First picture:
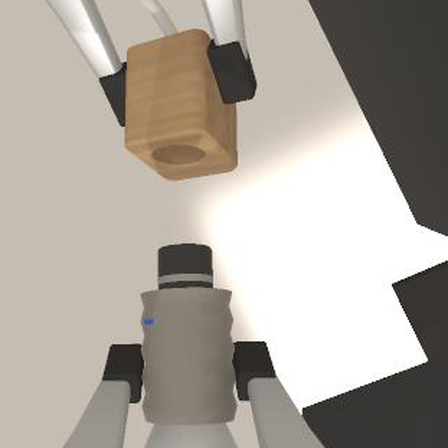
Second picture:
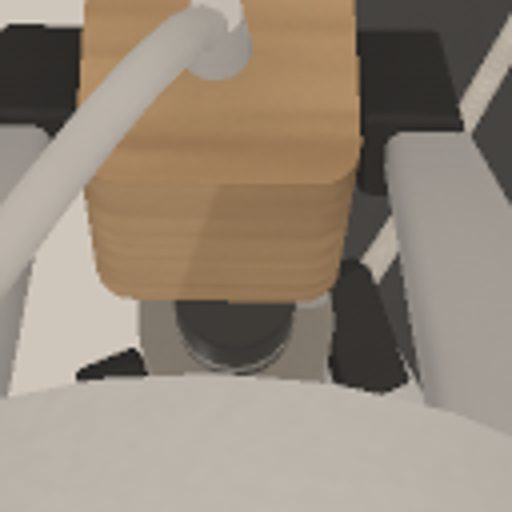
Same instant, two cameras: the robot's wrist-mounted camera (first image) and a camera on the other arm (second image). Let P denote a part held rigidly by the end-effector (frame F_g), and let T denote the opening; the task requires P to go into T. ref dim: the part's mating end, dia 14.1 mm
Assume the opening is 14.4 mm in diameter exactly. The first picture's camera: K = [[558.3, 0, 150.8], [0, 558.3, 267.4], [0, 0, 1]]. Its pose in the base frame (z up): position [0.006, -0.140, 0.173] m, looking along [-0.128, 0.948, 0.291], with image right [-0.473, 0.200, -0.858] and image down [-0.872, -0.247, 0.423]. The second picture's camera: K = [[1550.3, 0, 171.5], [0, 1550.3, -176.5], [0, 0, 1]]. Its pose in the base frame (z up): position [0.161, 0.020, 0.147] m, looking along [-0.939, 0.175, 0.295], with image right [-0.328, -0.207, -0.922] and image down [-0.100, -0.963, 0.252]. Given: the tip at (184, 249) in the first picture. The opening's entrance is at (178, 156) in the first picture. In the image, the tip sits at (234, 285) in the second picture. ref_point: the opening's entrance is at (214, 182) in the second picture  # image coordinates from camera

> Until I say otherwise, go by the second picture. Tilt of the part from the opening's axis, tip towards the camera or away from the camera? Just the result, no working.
towards

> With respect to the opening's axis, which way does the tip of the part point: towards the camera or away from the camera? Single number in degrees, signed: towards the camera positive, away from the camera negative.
2

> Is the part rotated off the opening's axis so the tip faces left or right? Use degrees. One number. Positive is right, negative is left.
-1

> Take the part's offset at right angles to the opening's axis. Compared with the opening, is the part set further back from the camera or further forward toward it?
Further forward

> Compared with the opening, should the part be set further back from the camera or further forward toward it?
Further back
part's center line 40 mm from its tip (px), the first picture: (189, 408)
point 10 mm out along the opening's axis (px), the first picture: (178, 191)
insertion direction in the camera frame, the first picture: [0.01, -0.98, 0.20]
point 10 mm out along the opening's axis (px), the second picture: (214, 220)
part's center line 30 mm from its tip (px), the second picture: (235, 358)
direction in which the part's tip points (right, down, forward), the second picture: [-0.04, -0.56, -0.83]
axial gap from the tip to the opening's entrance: 26.3 mm
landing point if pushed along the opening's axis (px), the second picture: (238, 192)
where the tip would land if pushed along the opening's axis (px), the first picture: (184, 153)

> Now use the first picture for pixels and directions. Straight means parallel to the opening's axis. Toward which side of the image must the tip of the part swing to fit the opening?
Right

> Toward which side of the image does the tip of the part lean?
Left
